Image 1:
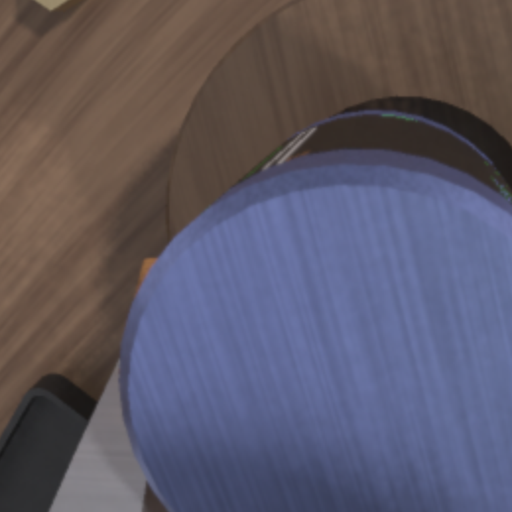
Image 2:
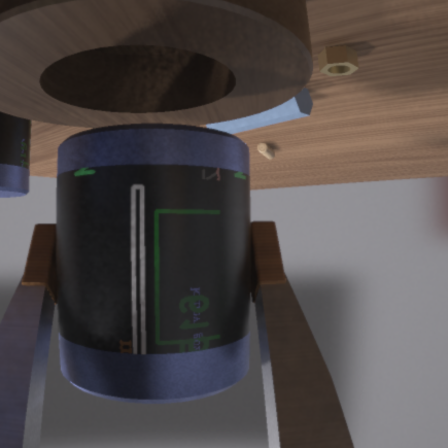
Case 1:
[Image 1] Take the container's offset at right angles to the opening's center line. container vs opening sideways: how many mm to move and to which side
5 mm, right
